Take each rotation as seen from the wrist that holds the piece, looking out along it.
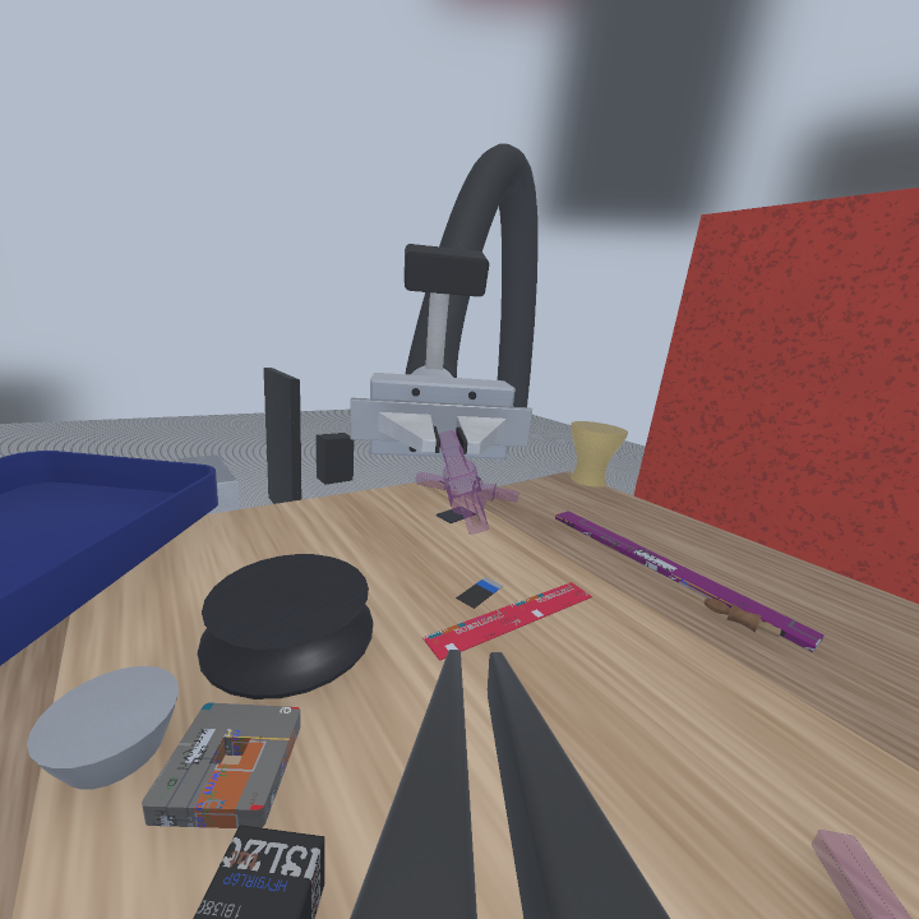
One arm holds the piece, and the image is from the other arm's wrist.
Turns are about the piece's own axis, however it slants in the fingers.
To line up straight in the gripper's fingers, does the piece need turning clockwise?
No

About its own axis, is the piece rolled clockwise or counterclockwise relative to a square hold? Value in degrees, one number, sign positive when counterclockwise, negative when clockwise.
-19

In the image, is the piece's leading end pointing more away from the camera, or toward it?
Toward
